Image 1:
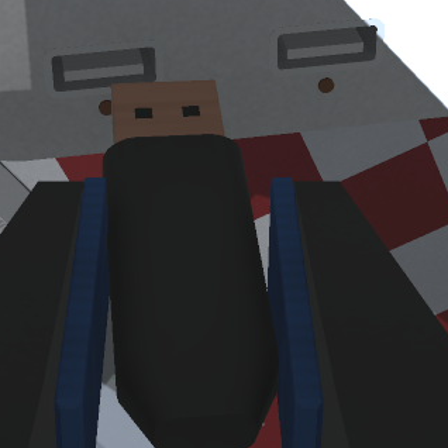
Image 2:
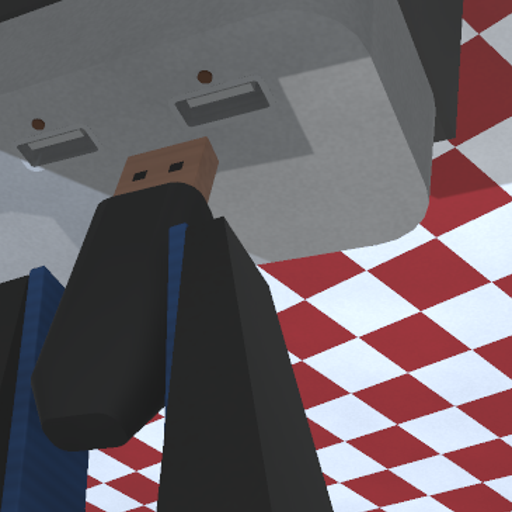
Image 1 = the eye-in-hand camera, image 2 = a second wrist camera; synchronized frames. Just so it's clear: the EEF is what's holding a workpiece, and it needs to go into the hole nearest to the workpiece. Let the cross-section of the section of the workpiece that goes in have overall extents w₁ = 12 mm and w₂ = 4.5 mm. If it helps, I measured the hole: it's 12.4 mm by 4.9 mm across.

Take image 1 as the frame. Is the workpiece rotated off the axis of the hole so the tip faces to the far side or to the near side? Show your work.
Tip at [163, 95]
30 mm back along its center line: [187, 287]
If it were straight, that would be at [206, 251]
The difference has a component of 33.2 px to the far side
At about 8.03 px/mm, that's 33.2 / 8.03 = 4.1 mm
Its rear end leans asin(4.1 / 30) = 8° that way, so its tip points to the near side
Final answer: near side
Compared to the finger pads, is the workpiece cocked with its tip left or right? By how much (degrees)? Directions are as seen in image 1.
left, 5 degrees
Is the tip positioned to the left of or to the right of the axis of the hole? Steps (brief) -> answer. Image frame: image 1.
Tip at [163, 95], hole at [104, 69]
Gap along the axis ≈ 8.2 mm
Pushed straight in, it lands at [153, 61]
Its miss has a component of 49.6 px right
Scale that way ≈ 8.32 px/mm
Offset = 49.6 / 8.32 = 6.0 mm
Final answer: right
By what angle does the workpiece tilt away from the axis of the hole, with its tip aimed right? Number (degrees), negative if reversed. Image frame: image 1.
+5
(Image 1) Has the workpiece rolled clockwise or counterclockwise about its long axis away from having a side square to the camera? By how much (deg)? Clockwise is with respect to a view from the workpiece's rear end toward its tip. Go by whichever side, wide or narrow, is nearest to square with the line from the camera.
clockwise, 6 degrees
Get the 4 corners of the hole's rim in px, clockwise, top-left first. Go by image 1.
[50, 56], [154, 46], [156, 81], [54, 92]
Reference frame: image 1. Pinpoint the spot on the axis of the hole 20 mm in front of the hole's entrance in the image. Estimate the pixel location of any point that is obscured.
[123, 159]
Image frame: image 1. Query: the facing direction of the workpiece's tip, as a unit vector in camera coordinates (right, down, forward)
[-0.09, -0.66, 0.75]
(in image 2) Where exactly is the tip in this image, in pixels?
[173, 159]
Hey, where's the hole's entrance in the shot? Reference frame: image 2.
[221, 104]
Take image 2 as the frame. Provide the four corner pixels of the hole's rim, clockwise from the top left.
[173, 102], [256, 79], [271, 106], [189, 127]
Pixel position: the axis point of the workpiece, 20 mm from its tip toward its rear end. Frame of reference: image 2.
[141, 256]
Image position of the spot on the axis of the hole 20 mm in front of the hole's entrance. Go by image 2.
[195, 215]
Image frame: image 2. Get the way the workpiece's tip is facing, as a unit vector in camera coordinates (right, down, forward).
[0.25, -0.71, 0.65]
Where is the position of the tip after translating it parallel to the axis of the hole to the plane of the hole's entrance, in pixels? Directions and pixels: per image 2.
[183, 116]
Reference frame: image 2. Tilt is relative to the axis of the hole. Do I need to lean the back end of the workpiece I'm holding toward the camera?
No.
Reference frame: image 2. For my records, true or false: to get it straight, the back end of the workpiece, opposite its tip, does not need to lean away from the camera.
False
